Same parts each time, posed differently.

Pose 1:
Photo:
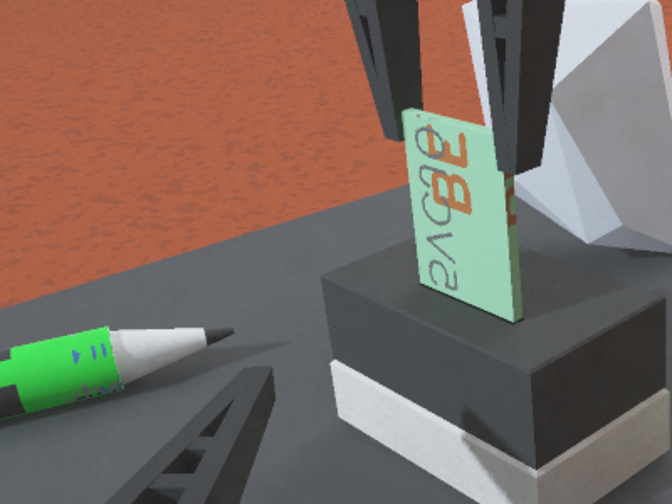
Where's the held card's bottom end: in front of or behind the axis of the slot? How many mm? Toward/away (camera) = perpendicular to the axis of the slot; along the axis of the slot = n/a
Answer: 0 mm

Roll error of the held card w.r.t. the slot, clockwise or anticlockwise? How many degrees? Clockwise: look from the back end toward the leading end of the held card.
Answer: 0°

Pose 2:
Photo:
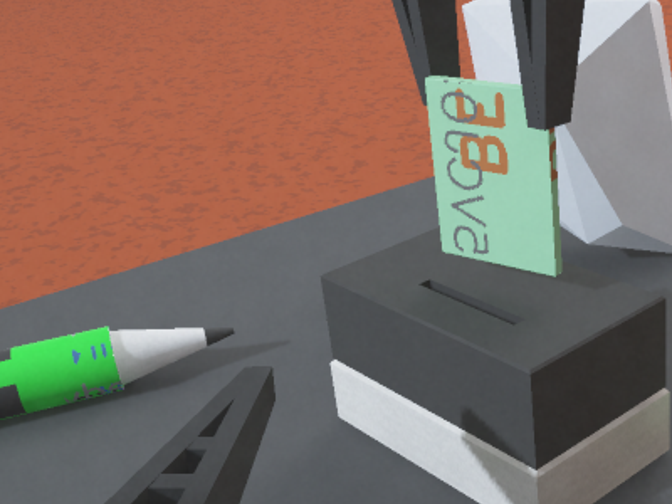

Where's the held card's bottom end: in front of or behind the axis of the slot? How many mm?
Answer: Behind, 5 mm

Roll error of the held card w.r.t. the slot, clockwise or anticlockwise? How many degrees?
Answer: Anticlockwise, 12°

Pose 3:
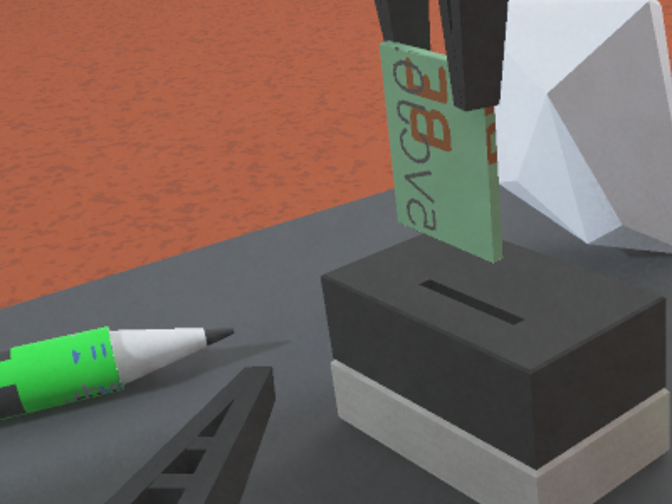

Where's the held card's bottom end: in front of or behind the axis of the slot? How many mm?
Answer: Behind, 1 mm

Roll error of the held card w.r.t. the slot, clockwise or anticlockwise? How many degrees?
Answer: Anticlockwise, 1°
